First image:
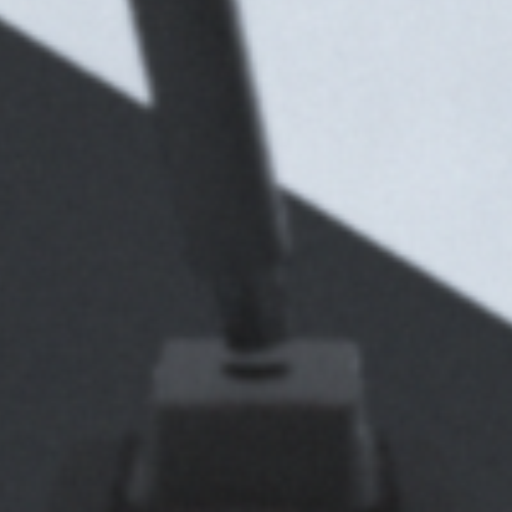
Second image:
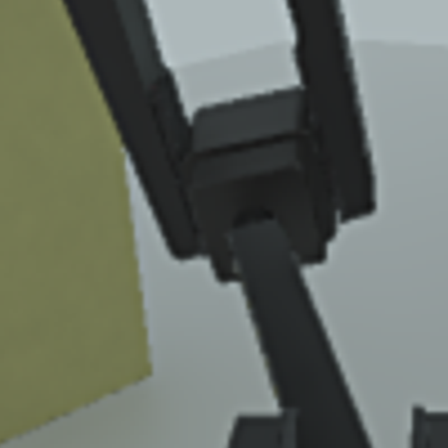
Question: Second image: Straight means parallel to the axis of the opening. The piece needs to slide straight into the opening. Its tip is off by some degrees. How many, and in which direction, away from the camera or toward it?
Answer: 4.3 degrees, away from the camera.

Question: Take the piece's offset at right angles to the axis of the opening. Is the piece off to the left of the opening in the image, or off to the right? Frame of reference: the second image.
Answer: It's off to the left.

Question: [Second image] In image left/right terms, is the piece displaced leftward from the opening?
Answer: Yes

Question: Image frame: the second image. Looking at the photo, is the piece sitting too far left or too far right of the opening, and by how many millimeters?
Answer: Too far left, 1.1 mm

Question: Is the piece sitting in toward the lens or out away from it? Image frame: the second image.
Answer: in

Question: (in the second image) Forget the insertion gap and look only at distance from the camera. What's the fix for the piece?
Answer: Move it away from the camera.

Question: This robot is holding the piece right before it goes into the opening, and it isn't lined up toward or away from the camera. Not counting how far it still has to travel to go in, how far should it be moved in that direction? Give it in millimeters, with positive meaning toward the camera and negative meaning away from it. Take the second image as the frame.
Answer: -1.9 mm

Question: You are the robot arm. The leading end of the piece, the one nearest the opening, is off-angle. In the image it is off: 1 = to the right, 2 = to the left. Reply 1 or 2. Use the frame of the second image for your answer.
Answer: 2
